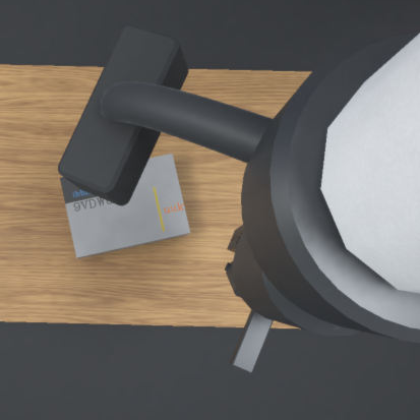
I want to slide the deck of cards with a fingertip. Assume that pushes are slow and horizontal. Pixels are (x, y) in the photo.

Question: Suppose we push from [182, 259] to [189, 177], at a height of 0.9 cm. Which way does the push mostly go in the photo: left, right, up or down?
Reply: up

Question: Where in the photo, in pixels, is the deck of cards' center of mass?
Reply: [125, 206]

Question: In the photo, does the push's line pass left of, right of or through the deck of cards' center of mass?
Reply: Right of it

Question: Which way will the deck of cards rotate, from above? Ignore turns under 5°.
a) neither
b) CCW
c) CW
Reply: b
